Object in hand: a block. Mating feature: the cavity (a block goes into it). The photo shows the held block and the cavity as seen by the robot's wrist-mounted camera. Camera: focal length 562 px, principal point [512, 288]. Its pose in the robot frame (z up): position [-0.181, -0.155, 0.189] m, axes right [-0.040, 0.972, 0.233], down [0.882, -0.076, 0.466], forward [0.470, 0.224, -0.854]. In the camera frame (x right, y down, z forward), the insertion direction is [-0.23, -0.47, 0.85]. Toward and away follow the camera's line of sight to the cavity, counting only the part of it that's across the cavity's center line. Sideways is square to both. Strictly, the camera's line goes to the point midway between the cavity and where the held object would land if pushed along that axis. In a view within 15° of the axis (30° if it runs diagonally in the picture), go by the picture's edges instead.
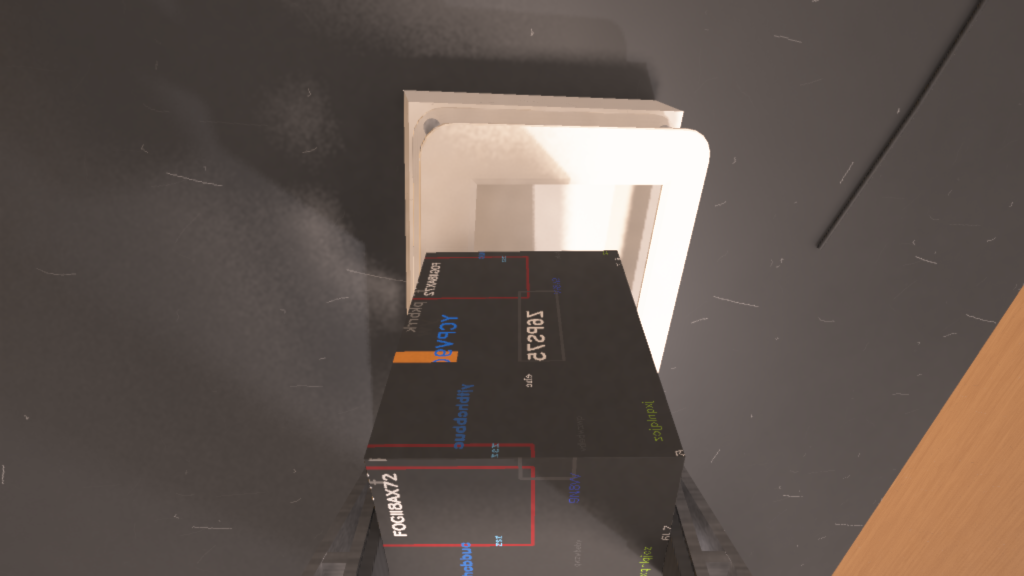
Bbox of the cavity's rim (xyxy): [469, 185, 664, 356]
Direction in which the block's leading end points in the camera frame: [0.01, -0.52, 0.86]
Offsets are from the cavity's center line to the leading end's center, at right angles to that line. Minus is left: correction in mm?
18.9 mm
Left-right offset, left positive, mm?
18.9 mm
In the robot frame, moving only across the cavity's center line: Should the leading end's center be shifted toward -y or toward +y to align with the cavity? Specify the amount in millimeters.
+y, 16.3 mm
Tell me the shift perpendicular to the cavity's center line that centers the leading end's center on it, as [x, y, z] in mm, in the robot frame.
[-9.4, 16.3, 0.0]
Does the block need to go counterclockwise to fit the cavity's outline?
No
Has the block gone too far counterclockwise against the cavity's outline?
Yes
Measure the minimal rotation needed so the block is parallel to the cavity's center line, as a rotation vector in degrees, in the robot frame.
[-14, -3, 0]
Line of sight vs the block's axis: 35 degrees
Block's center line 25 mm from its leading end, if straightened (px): [547, 381]
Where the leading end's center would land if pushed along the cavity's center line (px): [510, 304]
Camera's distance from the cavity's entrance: 17.5 cm
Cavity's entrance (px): [563, 274]
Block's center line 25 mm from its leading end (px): [523, 386]
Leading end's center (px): [522, 329]
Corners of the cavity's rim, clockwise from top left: [477, 185], [664, 185], [631, 344], [469, 356]
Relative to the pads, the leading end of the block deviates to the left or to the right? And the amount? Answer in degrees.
0 degrees
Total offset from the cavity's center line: 18.9 mm
